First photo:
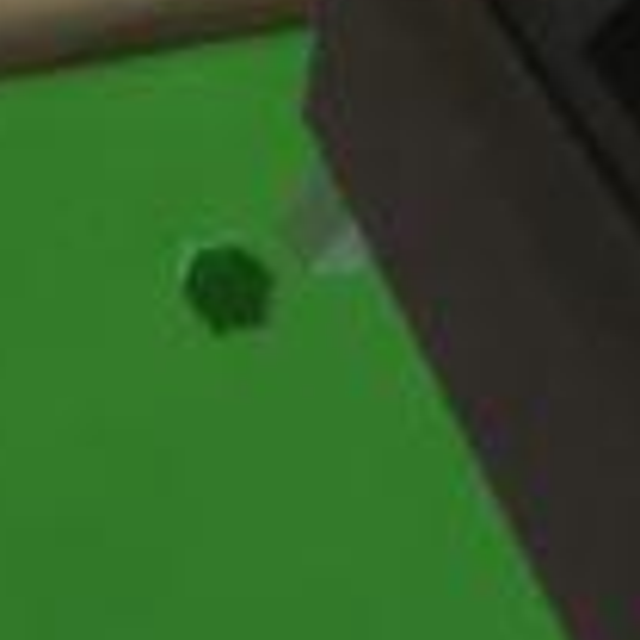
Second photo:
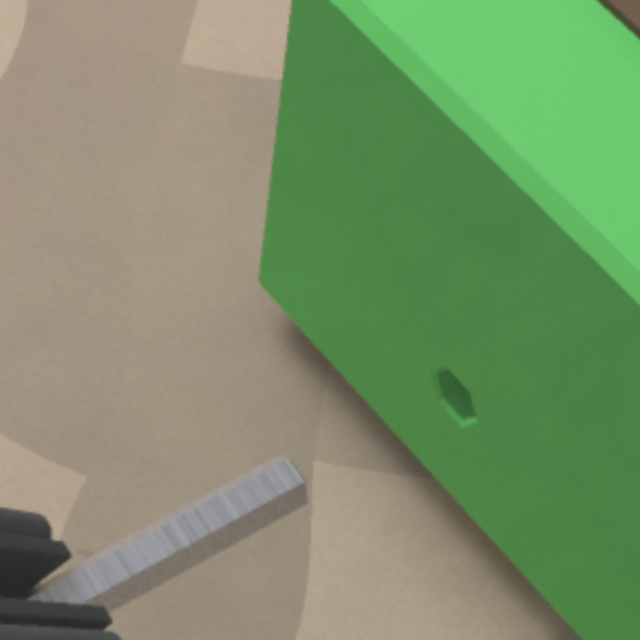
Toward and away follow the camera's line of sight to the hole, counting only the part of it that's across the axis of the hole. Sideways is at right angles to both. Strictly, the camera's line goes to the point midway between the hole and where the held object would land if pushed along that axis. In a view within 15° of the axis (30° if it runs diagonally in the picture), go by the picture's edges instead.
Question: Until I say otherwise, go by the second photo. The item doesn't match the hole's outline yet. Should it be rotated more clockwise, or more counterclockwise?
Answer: It should be rotated more counterclockwise.

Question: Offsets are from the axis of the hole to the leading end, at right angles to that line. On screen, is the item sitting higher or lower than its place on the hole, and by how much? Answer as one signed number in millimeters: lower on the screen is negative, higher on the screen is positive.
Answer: +1.8 mm

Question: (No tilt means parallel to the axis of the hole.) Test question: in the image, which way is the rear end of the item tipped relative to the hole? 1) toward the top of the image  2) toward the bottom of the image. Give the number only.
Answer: 1

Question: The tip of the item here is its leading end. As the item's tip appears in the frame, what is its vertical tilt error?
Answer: Tip tilted down

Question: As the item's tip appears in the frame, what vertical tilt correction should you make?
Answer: Tip tilted up

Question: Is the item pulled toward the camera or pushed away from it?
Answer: pulled

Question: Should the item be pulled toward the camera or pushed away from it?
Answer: pushed
